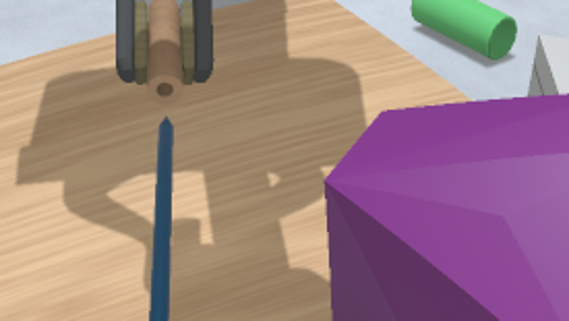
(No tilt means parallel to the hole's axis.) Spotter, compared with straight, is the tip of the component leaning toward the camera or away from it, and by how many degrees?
Away from the camera, 5.8°
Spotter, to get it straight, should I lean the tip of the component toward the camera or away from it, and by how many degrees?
Toward the camera, 5.8°
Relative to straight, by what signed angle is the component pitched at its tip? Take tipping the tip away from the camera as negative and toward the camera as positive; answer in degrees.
-5.8°
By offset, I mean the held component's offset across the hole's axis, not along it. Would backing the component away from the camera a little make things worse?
No
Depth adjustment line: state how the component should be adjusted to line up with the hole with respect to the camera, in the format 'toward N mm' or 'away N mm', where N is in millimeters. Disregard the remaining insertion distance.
away 4.4 mm
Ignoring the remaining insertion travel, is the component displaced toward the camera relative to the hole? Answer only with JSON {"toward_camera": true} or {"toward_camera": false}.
{"toward_camera": true}
